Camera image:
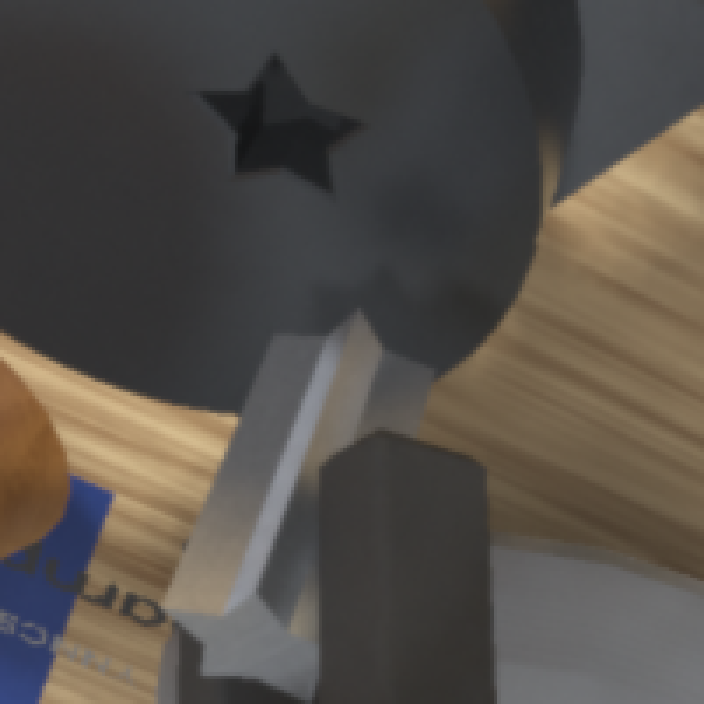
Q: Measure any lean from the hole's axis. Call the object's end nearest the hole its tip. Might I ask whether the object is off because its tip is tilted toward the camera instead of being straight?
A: No
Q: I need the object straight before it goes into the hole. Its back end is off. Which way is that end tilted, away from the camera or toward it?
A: Toward the camera.
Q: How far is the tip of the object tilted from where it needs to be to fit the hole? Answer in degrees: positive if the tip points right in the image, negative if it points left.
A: -2°
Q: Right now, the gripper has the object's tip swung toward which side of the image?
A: Left
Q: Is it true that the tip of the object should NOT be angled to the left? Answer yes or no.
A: yes
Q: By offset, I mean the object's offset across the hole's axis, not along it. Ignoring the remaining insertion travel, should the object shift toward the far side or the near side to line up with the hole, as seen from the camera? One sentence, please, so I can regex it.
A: It should shift toward the near side.
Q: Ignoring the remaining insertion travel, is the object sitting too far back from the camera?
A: Yes.
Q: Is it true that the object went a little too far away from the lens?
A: Yes
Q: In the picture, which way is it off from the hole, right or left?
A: right
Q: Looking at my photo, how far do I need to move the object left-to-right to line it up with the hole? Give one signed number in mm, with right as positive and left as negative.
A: -13 mm
